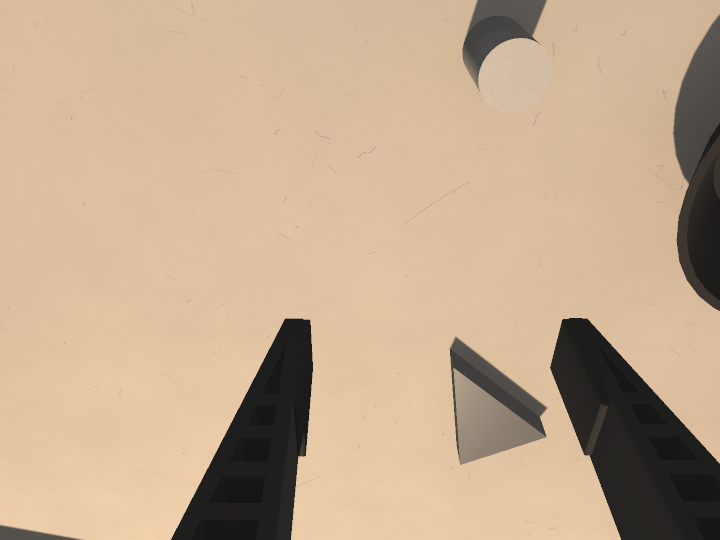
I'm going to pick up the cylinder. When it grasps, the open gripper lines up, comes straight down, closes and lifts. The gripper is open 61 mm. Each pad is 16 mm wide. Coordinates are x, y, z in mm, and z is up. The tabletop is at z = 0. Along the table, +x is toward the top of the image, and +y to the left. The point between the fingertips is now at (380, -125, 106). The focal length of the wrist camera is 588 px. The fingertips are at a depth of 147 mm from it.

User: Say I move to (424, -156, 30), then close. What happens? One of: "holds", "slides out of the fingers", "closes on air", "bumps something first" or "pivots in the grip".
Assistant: holds

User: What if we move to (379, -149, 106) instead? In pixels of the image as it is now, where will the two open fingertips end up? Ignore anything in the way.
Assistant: (408, 344) and (651, 343)

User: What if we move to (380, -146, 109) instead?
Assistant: (395, 352) and (643, 352)
